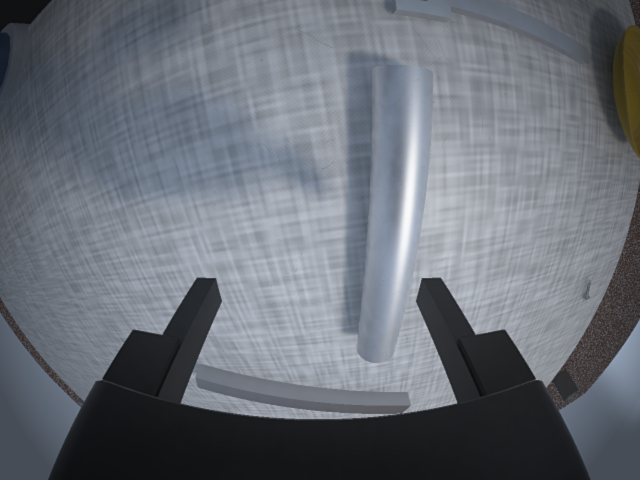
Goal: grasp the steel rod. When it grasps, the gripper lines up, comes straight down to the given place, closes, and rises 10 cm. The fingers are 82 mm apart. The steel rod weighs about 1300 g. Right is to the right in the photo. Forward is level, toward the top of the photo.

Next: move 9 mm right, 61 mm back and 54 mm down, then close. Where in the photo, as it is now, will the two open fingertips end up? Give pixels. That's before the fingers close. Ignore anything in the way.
(273, 310) and (388, 309)

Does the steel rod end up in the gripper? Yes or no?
No
